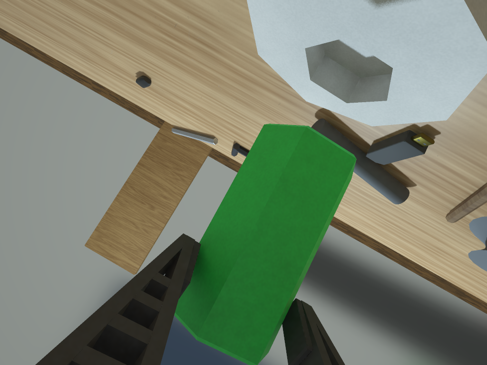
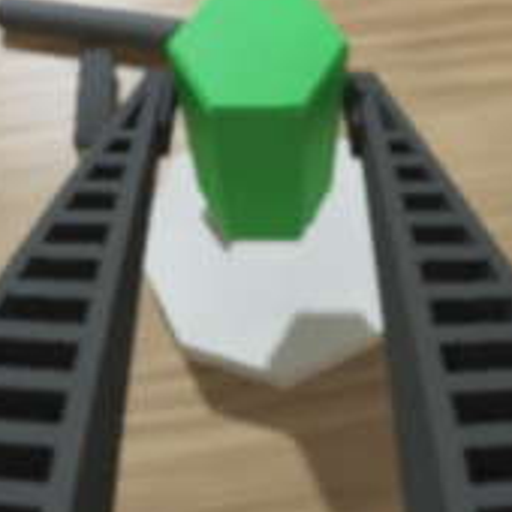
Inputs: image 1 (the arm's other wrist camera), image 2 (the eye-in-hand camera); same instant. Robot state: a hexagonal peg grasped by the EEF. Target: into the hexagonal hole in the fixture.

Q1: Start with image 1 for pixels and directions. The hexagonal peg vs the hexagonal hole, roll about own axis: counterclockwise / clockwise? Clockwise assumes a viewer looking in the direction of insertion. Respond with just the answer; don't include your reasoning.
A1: clockwise
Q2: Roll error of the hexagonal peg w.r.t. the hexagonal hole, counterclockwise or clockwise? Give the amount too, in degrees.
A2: 5° clockwise
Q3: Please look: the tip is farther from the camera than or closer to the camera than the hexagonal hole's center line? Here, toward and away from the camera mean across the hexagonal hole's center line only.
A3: closer
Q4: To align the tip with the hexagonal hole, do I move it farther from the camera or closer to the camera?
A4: farther
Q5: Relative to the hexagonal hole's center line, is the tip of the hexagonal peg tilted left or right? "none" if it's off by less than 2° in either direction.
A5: none
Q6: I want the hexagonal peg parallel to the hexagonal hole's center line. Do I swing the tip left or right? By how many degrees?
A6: 1° right
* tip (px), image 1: (310, 149)
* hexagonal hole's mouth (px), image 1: (346, 74)
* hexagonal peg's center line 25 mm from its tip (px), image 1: (275, 217)
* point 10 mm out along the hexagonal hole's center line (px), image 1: (334, 96)
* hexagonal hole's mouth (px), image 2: (260, 212)
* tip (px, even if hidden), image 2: (265, 189)
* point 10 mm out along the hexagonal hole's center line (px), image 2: (260, 198)
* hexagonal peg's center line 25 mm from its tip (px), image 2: (262, 141)
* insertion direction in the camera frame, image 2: [-0.01, 0.51, 0.86]
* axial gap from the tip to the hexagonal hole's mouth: 36.0 mm
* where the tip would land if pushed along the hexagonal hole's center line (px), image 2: (264, 242)
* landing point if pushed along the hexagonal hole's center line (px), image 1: (358, 61)
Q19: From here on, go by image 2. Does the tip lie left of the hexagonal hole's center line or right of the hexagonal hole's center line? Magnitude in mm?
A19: 1.4 mm right
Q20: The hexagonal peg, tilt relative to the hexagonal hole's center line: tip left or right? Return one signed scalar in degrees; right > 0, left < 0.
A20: 1
